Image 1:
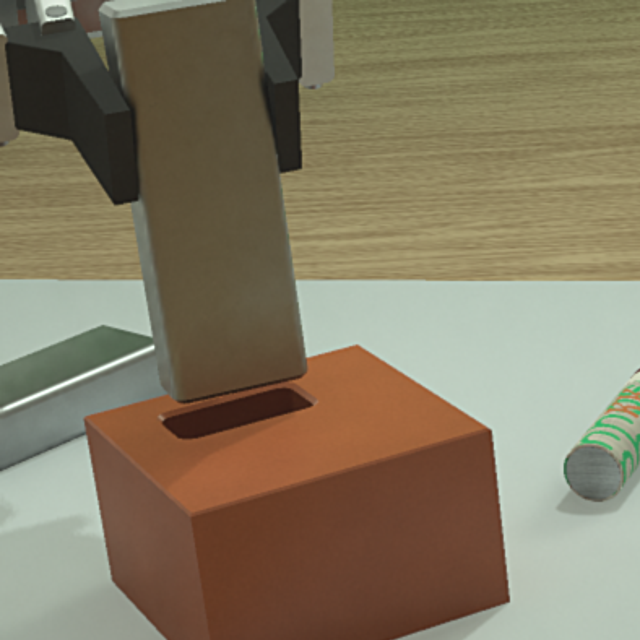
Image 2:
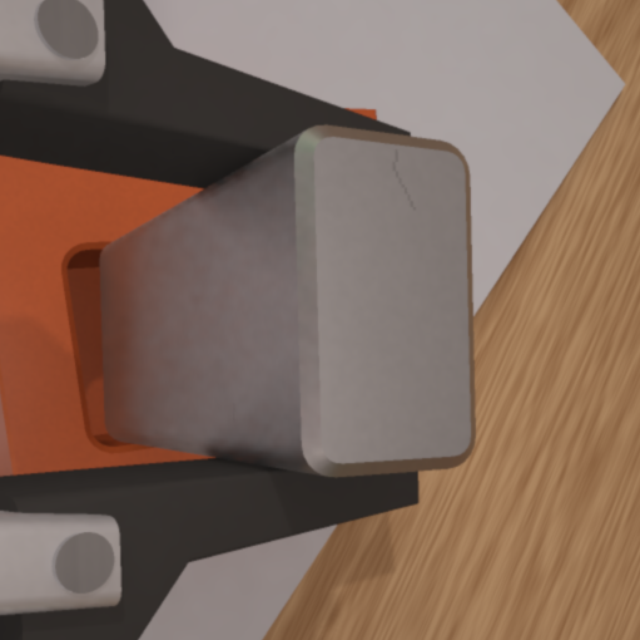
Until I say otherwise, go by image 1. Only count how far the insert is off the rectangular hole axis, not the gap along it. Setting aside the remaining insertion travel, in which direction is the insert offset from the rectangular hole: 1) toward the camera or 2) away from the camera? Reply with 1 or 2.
1

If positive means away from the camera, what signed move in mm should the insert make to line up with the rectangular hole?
+1.0 mm

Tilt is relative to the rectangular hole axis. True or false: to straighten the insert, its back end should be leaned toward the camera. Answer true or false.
true

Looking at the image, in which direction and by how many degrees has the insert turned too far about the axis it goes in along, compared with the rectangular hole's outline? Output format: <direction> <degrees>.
clockwise 6
